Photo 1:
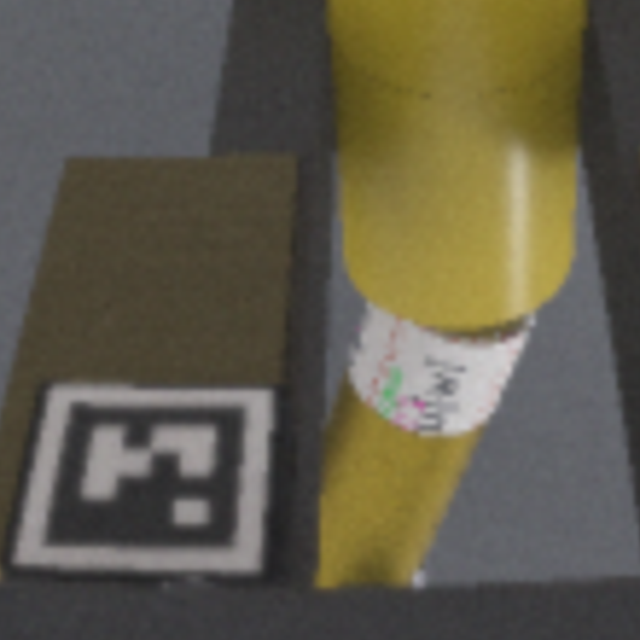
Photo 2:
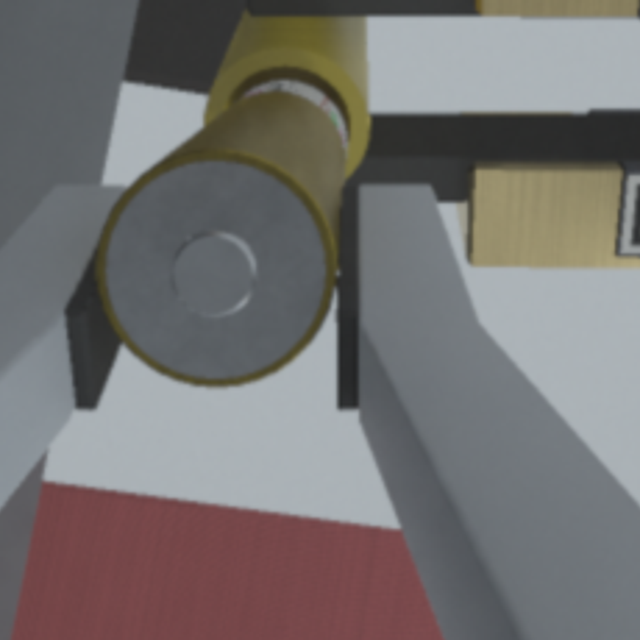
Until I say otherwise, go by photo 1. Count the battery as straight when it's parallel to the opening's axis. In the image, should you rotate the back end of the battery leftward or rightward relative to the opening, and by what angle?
Rightward, 16°
